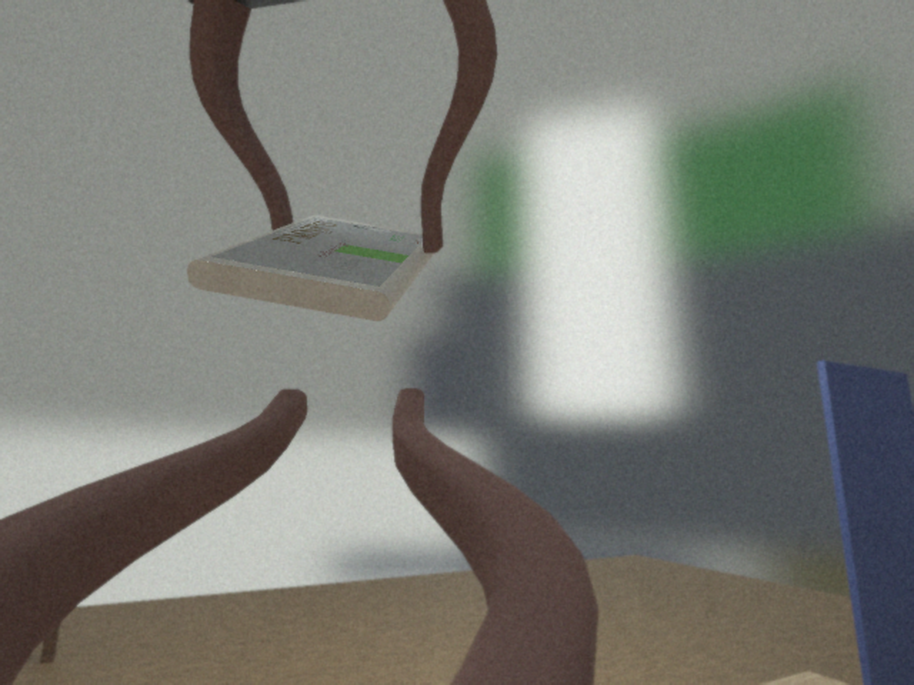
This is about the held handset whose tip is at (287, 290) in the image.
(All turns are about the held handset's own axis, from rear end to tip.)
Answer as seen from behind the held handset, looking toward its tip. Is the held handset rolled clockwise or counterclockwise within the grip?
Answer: counterclockwise
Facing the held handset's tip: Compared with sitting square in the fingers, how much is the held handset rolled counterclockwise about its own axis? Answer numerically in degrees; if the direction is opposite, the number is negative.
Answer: -13
